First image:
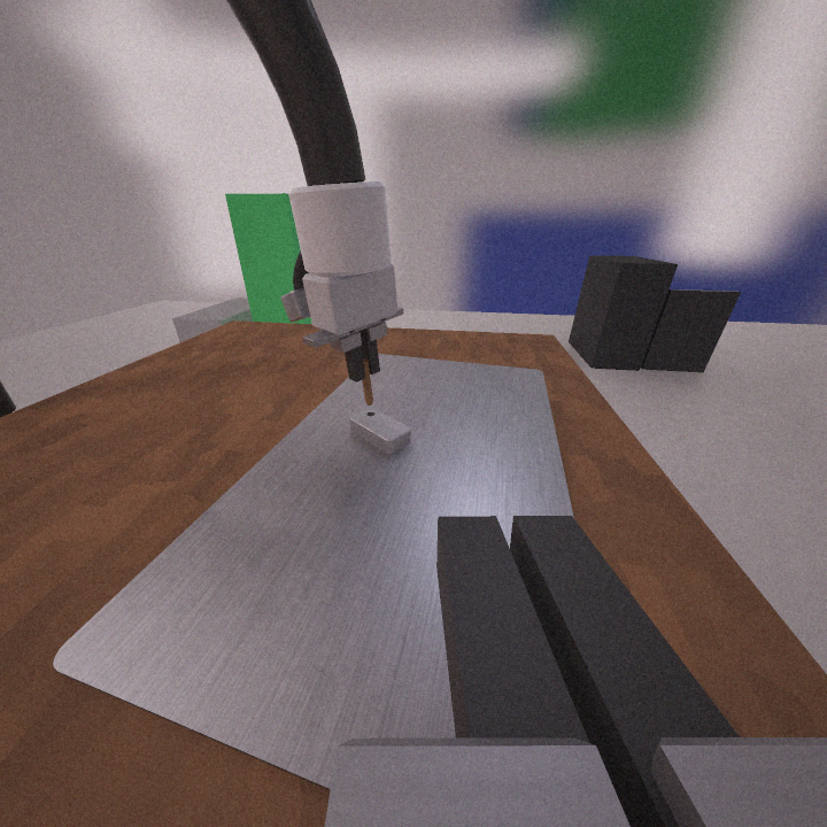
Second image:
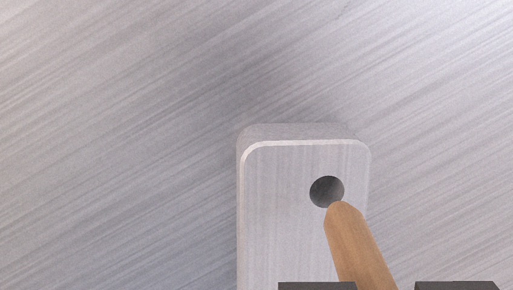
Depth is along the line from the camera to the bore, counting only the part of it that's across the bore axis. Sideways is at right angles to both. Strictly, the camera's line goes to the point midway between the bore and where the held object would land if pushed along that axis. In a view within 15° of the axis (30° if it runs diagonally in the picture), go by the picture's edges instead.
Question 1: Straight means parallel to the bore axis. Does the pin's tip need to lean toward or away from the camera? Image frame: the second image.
It needs to lean toward the camera.
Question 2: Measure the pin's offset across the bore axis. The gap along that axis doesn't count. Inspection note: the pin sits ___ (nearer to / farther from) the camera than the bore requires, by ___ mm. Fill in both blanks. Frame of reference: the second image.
Nearer to, 1 mm
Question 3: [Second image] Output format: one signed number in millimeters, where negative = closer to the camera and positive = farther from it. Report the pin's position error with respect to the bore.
-1
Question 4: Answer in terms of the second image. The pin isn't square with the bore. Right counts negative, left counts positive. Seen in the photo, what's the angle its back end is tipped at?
4.7°
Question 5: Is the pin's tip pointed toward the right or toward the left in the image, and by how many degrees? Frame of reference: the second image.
Toward the right, 4.7°
